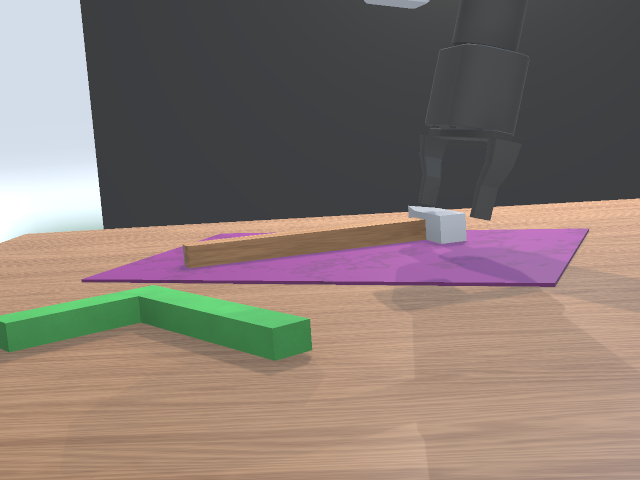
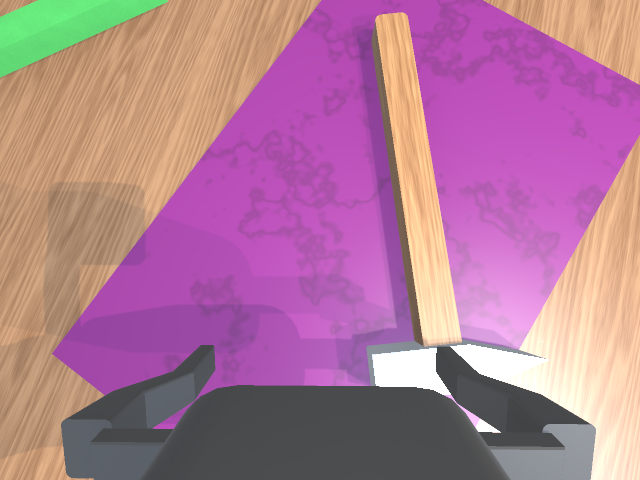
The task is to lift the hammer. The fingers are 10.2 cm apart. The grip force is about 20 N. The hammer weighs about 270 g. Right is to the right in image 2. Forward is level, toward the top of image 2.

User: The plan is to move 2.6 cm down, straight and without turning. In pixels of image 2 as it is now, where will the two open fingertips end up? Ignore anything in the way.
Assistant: (232, 346) and (418, 347)

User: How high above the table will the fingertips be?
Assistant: 0.1 cm

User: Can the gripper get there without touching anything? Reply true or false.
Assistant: false
